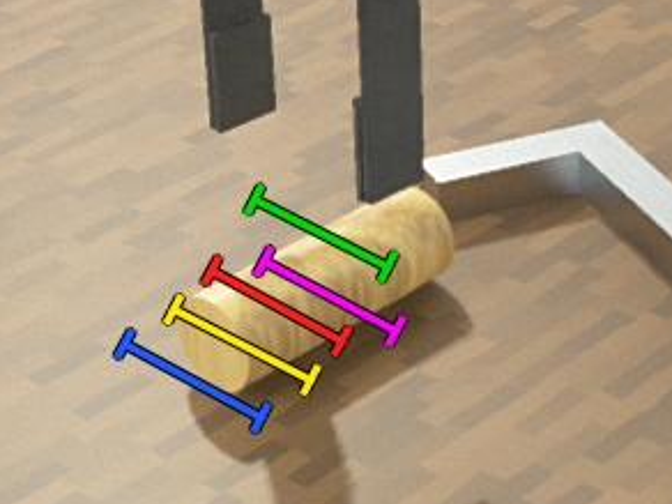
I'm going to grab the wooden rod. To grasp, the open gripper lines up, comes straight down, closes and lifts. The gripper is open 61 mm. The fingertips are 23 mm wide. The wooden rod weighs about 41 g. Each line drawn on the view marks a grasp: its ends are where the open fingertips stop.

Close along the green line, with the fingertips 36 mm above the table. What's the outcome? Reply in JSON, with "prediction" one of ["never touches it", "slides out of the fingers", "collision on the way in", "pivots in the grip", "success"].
{"prediction": "never touches it"}
